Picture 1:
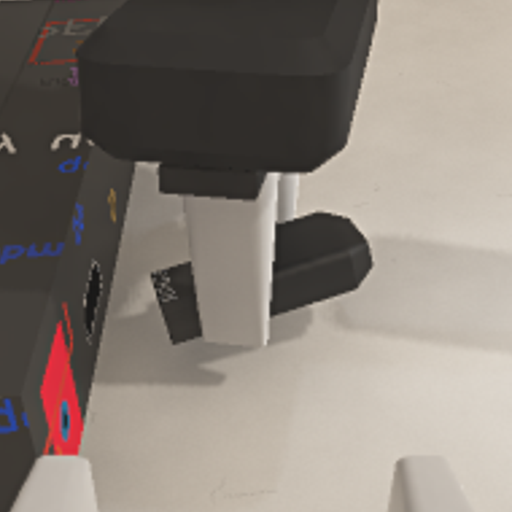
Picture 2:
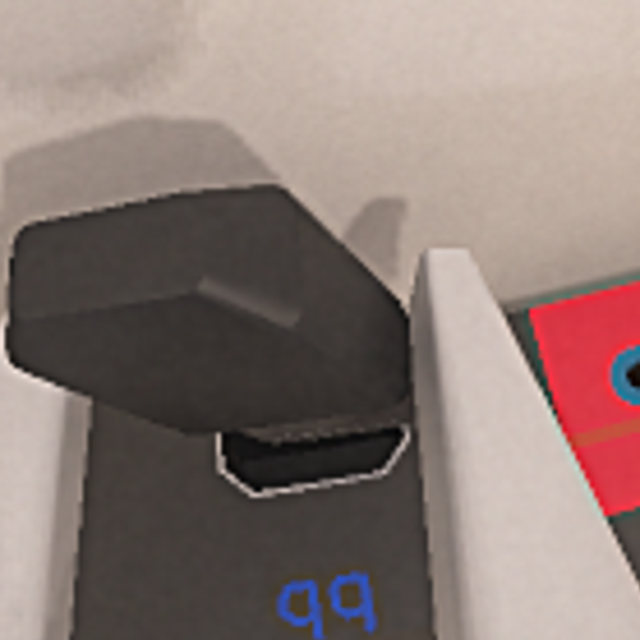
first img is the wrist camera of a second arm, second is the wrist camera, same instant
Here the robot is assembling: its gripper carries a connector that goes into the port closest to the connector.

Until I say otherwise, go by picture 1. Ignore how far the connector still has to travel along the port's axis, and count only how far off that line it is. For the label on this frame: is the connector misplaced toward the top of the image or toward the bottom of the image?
Bottom
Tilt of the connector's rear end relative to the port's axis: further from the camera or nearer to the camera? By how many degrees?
8.5° further
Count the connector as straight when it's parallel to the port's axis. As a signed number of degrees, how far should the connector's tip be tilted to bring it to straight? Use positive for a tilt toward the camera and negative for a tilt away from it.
-8.5°
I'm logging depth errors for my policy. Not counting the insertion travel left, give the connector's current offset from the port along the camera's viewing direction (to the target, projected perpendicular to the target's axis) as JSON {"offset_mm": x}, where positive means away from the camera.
{"offset_mm": -3.9}
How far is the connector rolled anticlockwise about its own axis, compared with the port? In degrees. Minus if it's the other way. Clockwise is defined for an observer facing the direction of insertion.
-6.0
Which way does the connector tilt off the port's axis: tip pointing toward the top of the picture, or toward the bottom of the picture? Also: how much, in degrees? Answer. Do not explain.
13.6° down
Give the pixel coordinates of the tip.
(159, 305)
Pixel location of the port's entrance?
(92, 296)
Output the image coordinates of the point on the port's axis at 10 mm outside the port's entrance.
(133, 294)
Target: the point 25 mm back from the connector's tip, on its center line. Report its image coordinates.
(258, 273)
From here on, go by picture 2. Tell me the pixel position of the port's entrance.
(313, 448)
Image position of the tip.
(339, 395)
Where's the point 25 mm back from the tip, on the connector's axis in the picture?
(250, 345)
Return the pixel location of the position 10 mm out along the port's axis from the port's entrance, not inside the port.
(303, 423)
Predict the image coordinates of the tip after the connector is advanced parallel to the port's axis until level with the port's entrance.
(351, 439)
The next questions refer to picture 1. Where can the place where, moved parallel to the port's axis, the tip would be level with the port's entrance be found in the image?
(89, 309)
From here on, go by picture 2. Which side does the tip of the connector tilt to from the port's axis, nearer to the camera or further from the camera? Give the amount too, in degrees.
3.9° further
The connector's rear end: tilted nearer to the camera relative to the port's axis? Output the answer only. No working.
yes
